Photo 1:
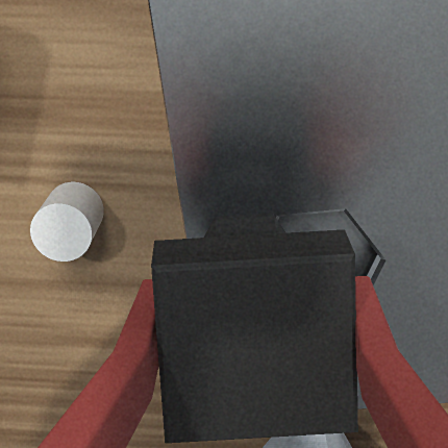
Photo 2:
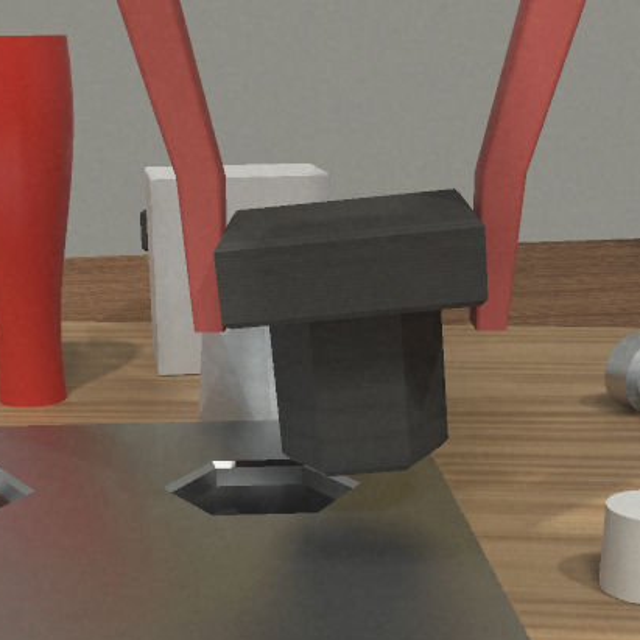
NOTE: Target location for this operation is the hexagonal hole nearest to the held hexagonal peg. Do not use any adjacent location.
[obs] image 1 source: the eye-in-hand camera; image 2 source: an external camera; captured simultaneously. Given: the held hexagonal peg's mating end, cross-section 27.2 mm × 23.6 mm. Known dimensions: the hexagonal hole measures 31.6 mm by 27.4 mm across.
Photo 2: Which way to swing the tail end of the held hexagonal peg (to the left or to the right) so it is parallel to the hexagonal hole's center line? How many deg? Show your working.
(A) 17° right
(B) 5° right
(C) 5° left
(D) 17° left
Leading end at (365, 453)
30 mm back along its center line: (350, 269)
If it were straight, that would be at (368, 268)
The difference has a component of 17.4 px to the left
At about 6.43 px/mm, that's 17.4 / 6.43 = 2.7 mm
Its tail end leans asin(2.7 / 30) = 5° that way, so its leading end points to the right
So: B
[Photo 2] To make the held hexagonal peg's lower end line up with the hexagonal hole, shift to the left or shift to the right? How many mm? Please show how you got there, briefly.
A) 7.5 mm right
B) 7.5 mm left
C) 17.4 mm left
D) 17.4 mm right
Leading end at (365, 453), hexagonal hole at (262, 485)
Gap along the axis ≈ 7.8 mm
Pushed straight in, it lands at (364, 498)
Its miss has a component of 102.9 px to the right
Scale that way ≈ 5.92 px/mm
Offset = 102.9 / 5.92 = 17.4 mm
So: C
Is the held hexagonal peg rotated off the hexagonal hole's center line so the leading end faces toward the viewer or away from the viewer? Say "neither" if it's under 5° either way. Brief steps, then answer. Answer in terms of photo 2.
Leading end at (365, 453)
30 mm back along its center line: (350, 269)
If it were straight, that would be at (368, 268)
The difference has a component of 0.3 px toward the viewer
At about 1.07 px/mm, that's 0.3 / 1.07 = 0.3 mm
Its tail end leans asin(0.3 / 30) = 1° that way, so its leading end points away from the viewer
So: neither
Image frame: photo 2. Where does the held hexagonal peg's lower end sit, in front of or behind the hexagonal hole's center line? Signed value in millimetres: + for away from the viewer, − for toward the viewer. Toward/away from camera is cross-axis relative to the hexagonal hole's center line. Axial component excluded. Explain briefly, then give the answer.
Photo 2: leading end at (365, 453), hexagonal hole at (262, 485)
Photo 1: leading end at (245, 258), hexagonal hole at (317, 266)
Let g be the gap along the axis, d the offset away from photo 2's camera, and s the offset to the right in photo 2
s ≈ 17.4 mm
In photo 2 it looks 5.0 mm out along the axis: 0.95 g + 0.32 d - 0.01 s = 5.0
In photo 1 it looks -3.4 mm out along the axis: 0.48 g + 0.88 d - 0.07 s = -3.4
Solving: g = 7.7 mm, d = -6.7 mm
So: -6.7
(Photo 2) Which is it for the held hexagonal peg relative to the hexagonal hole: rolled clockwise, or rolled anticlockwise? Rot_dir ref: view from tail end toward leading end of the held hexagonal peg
clockwise
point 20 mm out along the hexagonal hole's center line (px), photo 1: (323, 310)
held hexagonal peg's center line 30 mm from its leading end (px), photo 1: (254, 329)
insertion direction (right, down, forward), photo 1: [0.08, -0.21, 0.97]
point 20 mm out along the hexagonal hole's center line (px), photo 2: (260, 370)
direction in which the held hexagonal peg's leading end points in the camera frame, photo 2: [0.10, 0.92, 0.38]
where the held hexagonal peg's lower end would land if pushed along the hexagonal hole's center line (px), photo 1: (246, 243)
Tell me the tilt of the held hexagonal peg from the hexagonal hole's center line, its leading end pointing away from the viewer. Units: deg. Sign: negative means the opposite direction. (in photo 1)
1
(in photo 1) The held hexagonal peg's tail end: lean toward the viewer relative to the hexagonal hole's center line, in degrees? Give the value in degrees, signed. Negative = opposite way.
1
